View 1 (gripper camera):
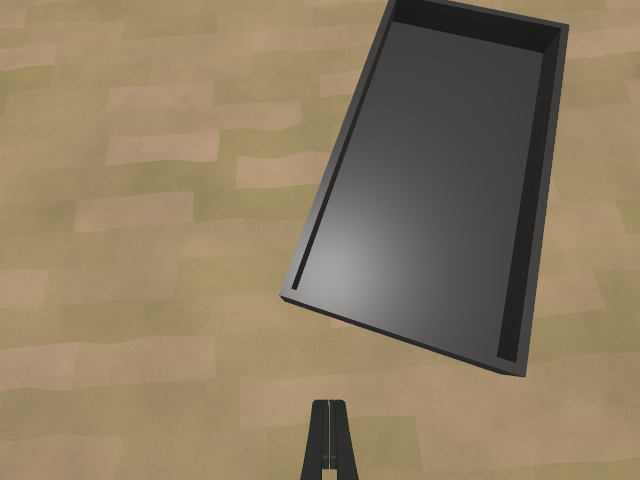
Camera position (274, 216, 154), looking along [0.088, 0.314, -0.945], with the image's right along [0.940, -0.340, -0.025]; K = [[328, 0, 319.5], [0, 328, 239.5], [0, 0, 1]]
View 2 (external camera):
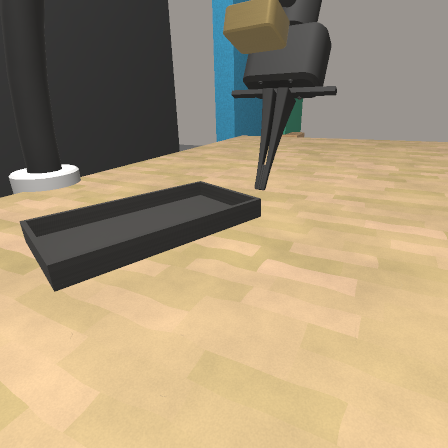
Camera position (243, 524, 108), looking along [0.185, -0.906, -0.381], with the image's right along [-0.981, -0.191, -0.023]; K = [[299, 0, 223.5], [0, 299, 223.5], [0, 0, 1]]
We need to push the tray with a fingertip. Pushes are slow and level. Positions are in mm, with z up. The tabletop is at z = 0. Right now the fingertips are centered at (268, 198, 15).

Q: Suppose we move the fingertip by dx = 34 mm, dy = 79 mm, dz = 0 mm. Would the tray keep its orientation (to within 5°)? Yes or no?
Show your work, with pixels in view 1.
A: The push goes from (329, 404) to (338, 198).
In view 1, it goes mostly up.
The center of mass is at (435, 156). Projected to the push's height, it's at (441, 145).
The push's line passes left of the center of mass.
Pushing up, left of the center of mass, turns it clockwise.
Answer: No

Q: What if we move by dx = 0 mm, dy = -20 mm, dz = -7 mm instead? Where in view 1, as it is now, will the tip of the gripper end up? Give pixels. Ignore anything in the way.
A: (347, 455)

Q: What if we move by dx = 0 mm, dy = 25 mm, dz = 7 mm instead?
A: (306, 338)

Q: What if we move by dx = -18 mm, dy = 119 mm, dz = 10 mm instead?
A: (201, 152)

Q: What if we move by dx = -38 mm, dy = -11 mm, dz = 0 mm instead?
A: (240, 475)
